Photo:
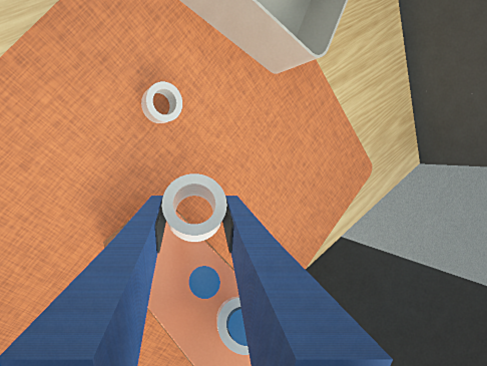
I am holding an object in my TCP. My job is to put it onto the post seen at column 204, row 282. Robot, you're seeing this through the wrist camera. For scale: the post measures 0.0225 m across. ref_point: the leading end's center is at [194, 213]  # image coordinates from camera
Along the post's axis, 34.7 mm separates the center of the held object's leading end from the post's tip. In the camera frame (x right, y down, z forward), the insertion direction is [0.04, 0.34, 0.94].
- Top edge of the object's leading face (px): [194, 186]
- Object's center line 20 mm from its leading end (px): [194, 203]
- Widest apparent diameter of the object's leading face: 57 px
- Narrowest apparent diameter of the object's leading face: 54 px
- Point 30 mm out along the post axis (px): [204, 281]
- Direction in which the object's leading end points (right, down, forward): [0.00, 0.32, 0.95]
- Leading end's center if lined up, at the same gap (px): [204, 280]
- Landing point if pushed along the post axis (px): [196, 225]
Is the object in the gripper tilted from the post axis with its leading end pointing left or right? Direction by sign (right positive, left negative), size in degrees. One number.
-2.4
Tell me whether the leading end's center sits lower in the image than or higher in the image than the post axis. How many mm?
Higher, 41.1 mm
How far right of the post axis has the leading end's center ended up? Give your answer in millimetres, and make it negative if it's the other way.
-5.8
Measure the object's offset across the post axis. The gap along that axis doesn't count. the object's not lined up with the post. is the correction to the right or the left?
to the right
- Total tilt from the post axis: 2.5 deg
